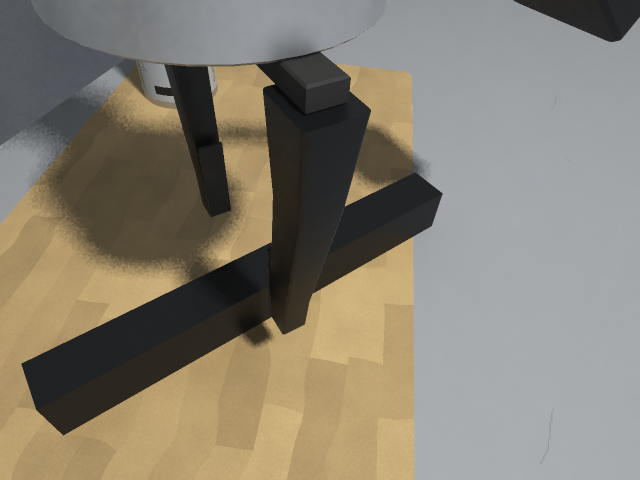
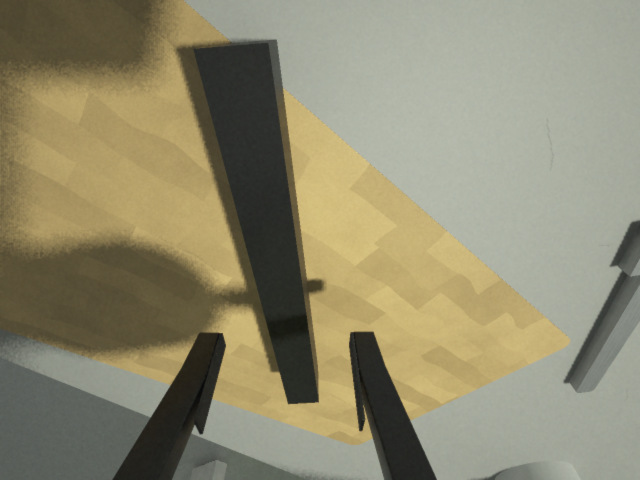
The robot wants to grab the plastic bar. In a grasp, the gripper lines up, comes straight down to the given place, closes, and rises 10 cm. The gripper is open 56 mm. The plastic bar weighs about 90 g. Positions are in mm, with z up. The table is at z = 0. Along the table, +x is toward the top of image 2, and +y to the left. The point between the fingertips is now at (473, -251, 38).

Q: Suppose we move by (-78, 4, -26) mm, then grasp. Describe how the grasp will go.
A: It's held firmly, and lifts cleanly.
